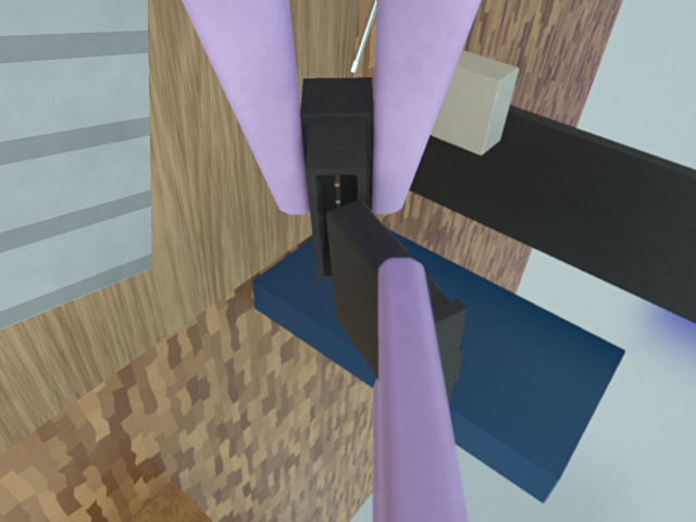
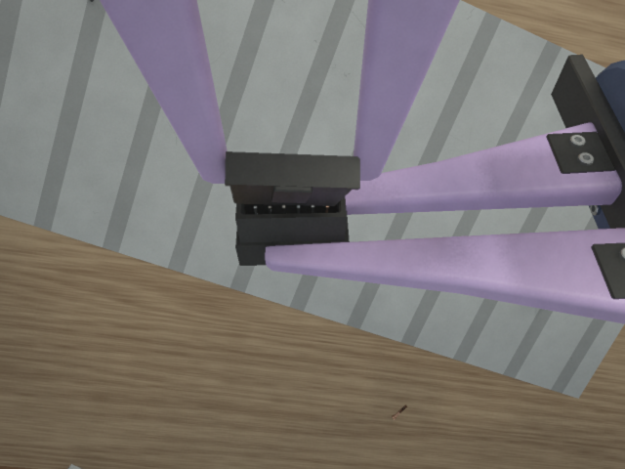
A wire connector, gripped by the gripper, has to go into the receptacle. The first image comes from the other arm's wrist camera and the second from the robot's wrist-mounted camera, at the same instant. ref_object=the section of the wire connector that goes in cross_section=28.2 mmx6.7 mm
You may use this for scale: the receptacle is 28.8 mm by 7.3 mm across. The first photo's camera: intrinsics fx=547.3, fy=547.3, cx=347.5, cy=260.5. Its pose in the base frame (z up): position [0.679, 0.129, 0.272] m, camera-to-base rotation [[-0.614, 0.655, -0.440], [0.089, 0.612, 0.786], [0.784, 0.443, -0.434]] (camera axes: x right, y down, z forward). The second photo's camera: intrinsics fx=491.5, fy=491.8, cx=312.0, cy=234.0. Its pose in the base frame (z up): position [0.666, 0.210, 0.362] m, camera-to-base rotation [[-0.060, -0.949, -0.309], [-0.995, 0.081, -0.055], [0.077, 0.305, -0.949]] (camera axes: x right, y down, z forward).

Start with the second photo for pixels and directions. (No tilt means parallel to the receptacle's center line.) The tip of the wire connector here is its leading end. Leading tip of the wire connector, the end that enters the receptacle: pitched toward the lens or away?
Away
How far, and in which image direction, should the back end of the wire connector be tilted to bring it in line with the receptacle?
5° to the left
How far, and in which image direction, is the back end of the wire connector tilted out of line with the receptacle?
5° to the right
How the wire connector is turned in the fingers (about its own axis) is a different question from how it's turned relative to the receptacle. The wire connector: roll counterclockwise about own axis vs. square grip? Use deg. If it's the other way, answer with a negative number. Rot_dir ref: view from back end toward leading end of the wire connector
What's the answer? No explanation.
-2
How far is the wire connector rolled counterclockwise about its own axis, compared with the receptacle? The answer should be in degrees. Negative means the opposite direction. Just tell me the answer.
0
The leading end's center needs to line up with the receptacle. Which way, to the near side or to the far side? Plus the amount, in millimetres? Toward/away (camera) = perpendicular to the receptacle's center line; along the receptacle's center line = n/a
far side, 1.5 mm
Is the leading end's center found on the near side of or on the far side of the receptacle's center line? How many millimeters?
near side, 1.5 mm
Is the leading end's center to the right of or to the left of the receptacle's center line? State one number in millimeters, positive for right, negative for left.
-1.4
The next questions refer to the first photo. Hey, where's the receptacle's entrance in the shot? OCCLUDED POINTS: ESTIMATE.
(338, 230)
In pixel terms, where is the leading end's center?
(347, 263)
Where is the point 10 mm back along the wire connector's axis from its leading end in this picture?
(374, 299)
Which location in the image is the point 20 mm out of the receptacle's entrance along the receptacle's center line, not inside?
(337, 321)
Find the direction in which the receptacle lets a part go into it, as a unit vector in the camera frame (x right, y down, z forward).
[0.00, -0.79, 0.61]
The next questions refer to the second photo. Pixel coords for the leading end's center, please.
(285, 193)
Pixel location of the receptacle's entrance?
(291, 203)
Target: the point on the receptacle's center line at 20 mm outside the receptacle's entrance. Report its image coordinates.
(288, 155)
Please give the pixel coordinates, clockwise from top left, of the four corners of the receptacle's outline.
(241, 194), (340, 192), (341, 212), (240, 214)
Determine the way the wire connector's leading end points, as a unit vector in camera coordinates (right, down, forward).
[-0.12, 0.10, 0.99]
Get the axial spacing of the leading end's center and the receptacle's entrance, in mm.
6.8 mm
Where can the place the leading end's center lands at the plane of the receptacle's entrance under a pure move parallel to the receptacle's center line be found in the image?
(286, 207)
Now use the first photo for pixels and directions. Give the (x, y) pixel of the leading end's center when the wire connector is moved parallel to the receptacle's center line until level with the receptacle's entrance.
(347, 235)
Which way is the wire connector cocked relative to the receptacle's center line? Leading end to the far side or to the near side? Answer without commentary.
far side
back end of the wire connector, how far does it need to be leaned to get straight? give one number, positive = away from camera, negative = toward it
+8°
